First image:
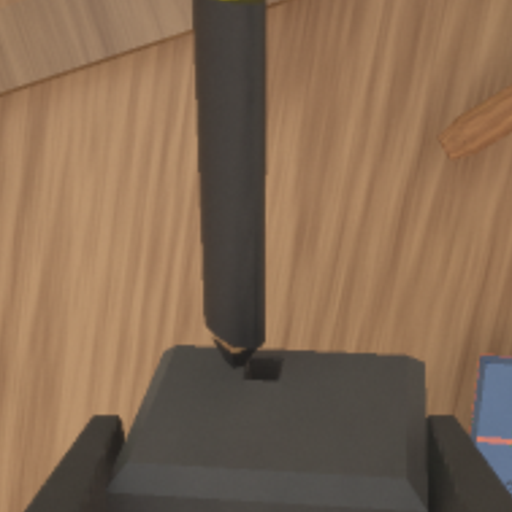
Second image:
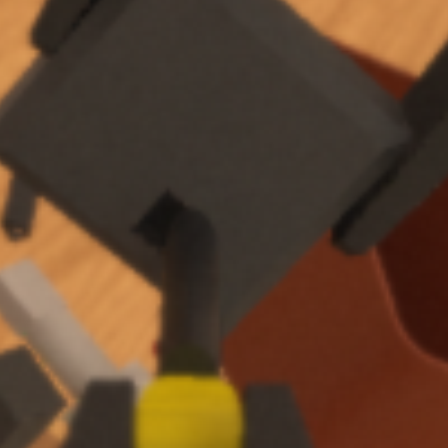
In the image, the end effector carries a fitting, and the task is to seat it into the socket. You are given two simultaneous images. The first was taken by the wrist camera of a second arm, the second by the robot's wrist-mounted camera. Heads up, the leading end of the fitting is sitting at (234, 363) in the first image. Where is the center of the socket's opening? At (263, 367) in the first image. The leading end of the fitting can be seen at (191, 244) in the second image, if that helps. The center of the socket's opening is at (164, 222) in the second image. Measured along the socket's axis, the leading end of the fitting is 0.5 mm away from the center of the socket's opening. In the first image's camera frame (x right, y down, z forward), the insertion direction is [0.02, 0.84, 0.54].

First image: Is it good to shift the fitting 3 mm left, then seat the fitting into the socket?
No. That move goes the wrong way. Tilt the fitting's rear end 2° farther from the camera, pivoting on its tip. Twist it 39° clockwise, as seen from its rear end. Shift the fitting 3 mm right. Then guide it straight in.
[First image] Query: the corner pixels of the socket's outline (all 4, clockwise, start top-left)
(250, 356), (282, 357), (277, 380), (244, 378)
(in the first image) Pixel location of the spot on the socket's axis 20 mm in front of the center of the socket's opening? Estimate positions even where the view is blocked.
(259, 210)
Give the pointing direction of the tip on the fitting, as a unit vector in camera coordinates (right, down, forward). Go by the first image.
[-0.01, 0.82, 0.58]
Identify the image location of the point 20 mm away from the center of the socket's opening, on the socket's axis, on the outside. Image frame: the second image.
(159, 296)
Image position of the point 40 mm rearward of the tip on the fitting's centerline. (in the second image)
(188, 393)
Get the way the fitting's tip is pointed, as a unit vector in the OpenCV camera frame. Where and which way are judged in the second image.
[0.01, -0.39, 0.92]
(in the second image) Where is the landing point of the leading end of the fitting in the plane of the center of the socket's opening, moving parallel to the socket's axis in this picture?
(191, 242)
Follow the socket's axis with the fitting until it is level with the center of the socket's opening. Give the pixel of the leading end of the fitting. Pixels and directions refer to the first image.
(234, 367)
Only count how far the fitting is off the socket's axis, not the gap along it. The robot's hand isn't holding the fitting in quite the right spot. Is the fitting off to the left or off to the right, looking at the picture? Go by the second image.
It's off to the right.
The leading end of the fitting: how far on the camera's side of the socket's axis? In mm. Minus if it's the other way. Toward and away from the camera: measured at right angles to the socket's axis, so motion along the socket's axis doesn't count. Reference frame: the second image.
-2
